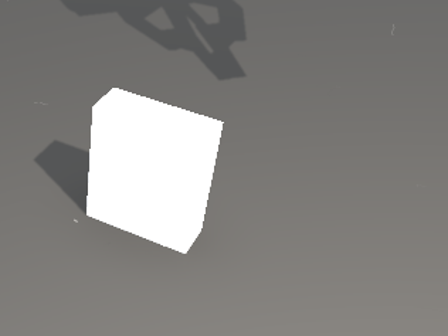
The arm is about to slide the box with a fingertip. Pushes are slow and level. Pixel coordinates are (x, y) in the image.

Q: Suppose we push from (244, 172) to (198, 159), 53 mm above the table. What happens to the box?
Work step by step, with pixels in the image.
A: In the image, it goes mostly left.
The center of mass is at (149, 171). Projected to the push's height, it's at (153, 147).
The push's line passes through the center of mass.
Pushing left, through the center of mass, slides it with almost no turn.
Answer: It slides along with almost no turn.
